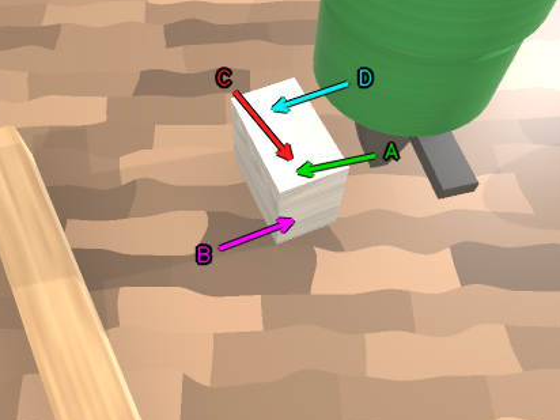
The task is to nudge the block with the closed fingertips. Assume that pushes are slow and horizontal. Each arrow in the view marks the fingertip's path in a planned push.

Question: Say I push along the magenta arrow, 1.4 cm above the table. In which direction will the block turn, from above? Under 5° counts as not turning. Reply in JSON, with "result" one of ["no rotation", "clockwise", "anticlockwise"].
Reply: {"result": "anticlockwise"}
